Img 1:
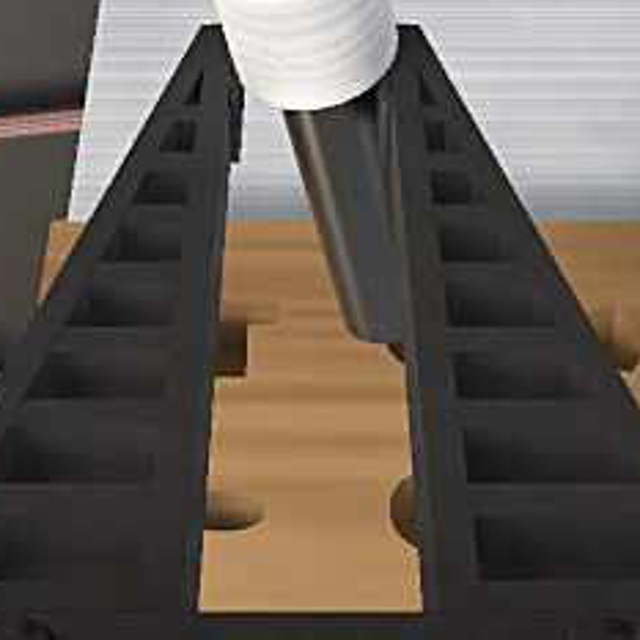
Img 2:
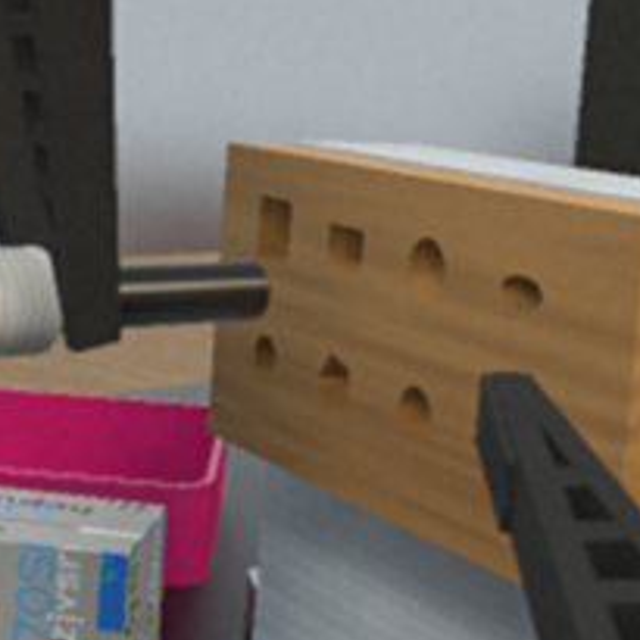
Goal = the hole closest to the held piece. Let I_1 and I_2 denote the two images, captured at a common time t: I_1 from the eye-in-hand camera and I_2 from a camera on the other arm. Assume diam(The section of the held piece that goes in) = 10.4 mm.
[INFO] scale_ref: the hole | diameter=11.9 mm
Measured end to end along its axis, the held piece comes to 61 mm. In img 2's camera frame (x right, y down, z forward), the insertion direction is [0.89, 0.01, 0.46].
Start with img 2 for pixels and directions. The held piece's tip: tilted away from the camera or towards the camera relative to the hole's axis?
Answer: away

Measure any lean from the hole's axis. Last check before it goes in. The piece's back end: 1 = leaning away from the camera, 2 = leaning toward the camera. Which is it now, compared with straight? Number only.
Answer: 2

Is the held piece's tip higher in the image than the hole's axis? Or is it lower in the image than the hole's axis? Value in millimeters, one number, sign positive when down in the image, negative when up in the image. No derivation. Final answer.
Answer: 3.8

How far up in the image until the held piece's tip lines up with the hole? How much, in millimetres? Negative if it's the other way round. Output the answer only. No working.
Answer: 3.8

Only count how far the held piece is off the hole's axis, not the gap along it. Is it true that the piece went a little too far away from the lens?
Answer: No

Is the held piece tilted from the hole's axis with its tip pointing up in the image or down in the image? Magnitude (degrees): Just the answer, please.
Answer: 2 degrees up

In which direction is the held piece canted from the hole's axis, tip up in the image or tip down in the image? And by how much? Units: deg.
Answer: 2 degrees up
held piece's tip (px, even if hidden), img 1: (385, 314)
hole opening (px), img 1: (432, 510)
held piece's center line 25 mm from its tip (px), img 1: (350, 180)
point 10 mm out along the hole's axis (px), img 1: (436, 470)
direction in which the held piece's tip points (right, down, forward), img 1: [0.18, 0.76, 0.62]
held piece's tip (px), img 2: (256, 290)
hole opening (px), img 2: (426, 268)
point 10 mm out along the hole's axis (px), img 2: (381, 268)
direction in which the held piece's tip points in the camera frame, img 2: [0.79, -0.02, 0.61]
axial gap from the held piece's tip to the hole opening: 40.5 mm
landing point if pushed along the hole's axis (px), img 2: (449, 289)
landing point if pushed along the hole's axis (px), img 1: (376, 492)
